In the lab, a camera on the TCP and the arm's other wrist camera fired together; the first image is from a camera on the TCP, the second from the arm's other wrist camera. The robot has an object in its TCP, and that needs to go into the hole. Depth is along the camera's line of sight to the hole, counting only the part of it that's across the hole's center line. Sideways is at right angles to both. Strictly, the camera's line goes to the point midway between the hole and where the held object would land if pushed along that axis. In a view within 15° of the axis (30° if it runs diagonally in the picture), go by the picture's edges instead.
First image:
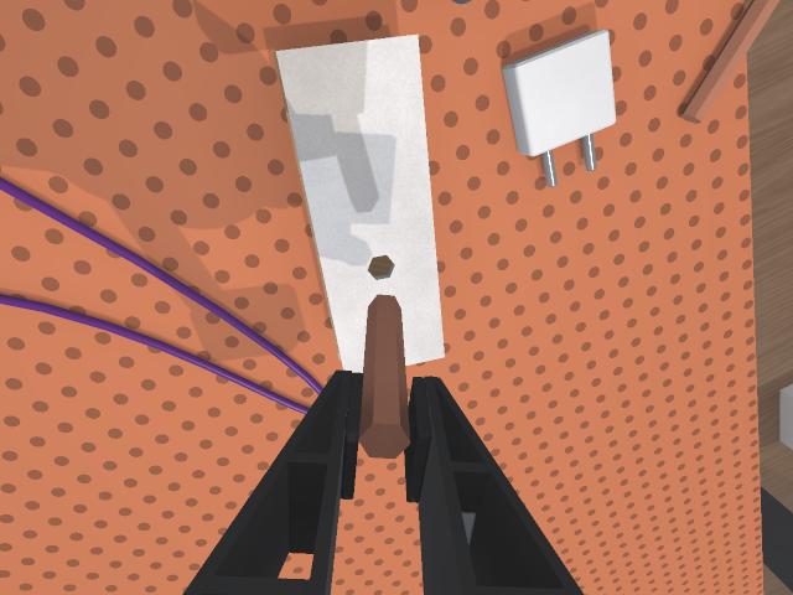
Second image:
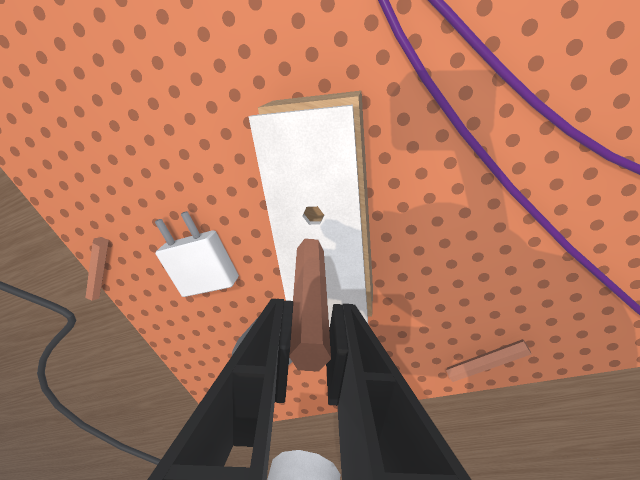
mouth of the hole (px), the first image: (381, 267)
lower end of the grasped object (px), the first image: (384, 307)
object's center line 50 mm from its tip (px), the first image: (384, 434)
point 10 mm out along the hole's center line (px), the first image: (386, 278)
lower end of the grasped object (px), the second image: (310, 249)
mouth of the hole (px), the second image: (313, 215)
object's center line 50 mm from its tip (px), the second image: (310, 351)
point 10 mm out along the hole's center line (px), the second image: (309, 225)
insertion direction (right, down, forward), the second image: [0.16, -0.47, 0.87]
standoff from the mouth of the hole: 31 mm
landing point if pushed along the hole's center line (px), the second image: (322, 214)
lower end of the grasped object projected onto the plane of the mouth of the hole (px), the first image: (369, 270)

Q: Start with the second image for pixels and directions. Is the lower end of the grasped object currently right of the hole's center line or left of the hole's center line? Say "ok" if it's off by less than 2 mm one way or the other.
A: right

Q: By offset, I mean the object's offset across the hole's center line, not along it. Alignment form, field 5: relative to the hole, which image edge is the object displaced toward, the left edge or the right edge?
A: Right edge

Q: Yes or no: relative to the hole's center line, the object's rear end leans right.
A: yes

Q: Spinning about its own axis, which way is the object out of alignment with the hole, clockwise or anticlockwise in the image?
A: It's out clockwise.

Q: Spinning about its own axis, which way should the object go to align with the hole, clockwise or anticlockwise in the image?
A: It should go anticlockwise.

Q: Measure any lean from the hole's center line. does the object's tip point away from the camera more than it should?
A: yes

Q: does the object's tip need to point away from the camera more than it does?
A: no

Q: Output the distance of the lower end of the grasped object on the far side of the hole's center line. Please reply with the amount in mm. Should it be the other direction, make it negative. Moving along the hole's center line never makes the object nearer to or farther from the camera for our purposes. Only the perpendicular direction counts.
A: -2

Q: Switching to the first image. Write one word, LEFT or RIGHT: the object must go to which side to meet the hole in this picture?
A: RIGHT

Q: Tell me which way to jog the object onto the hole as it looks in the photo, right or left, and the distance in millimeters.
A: Right, 4 millimeters

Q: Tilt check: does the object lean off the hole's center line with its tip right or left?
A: right

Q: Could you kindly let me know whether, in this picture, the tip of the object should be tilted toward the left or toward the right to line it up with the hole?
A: The tip should be tilted toward the left.
